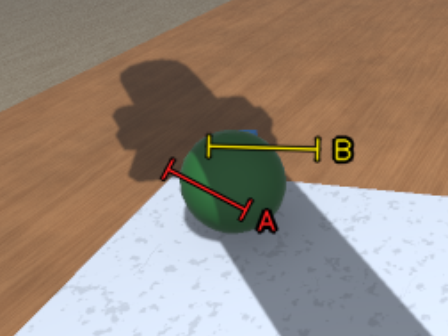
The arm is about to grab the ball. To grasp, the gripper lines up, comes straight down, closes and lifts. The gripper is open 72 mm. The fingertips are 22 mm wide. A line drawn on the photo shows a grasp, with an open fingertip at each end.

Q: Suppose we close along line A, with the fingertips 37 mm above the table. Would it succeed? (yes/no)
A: yes
